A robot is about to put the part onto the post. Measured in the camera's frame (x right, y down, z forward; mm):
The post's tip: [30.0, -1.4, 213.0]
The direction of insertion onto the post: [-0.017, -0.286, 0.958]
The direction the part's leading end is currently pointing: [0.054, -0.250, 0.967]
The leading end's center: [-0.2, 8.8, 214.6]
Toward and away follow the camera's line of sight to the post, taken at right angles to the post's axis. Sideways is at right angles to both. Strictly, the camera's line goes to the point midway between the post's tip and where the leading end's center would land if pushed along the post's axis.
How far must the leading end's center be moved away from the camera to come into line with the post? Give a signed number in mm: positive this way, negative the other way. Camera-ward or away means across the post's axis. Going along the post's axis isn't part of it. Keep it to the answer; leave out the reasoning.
-1.6
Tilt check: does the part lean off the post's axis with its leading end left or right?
right
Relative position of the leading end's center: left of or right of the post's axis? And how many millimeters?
left, 31.8 mm
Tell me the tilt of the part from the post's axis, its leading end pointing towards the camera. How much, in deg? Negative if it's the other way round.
-3
